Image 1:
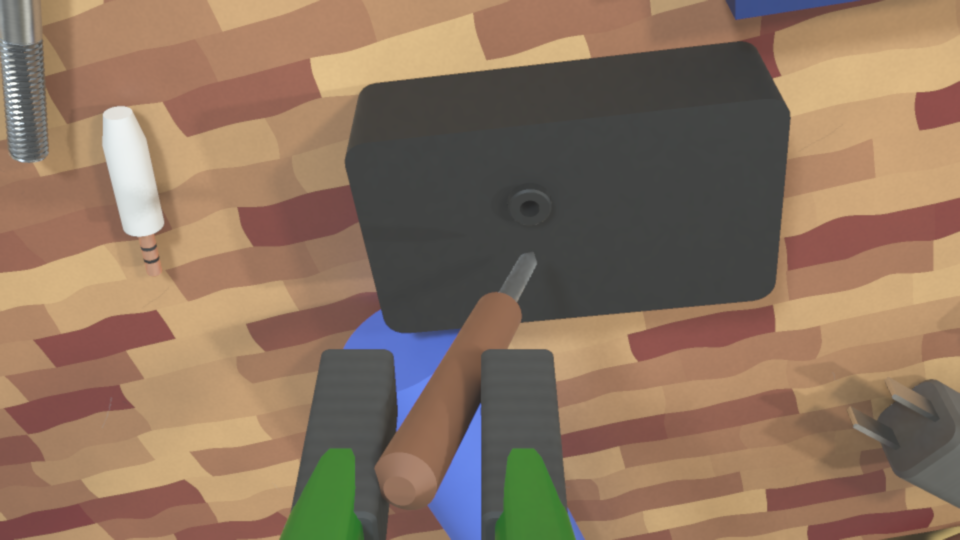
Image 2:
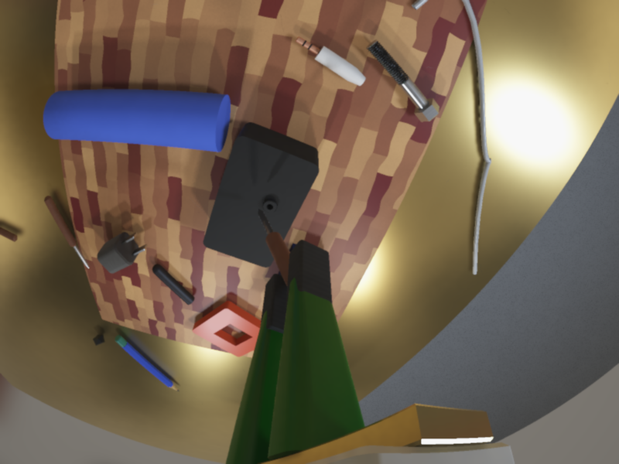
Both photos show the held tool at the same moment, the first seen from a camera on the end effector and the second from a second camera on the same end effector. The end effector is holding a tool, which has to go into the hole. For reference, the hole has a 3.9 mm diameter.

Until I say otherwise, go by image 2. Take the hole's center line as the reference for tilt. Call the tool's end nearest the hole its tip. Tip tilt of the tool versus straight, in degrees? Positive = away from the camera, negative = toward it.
+9°
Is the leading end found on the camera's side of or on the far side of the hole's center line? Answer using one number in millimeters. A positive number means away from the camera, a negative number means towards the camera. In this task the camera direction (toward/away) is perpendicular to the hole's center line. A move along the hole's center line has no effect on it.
-1
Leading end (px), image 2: (258, 209)
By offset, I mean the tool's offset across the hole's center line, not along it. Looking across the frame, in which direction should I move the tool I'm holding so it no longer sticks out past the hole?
To the right.
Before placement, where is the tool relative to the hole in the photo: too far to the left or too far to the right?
It's too far to the left.
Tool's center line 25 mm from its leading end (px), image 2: (270, 232)
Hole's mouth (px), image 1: (529, 208)
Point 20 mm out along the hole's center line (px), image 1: (534, 273)
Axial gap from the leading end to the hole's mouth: 6 mm
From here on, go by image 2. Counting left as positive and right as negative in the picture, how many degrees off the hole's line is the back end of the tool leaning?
-20°
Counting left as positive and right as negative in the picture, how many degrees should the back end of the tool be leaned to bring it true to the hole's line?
20°
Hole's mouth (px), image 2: (269, 207)
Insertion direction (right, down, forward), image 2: [0.01, -0.61, 0.80]
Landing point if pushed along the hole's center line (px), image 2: (260, 203)
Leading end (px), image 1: (532, 252)
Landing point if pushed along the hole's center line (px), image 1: (531, 233)
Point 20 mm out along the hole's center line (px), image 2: (265, 227)
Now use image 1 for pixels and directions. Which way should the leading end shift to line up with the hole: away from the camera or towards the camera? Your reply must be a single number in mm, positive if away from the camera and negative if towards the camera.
-6
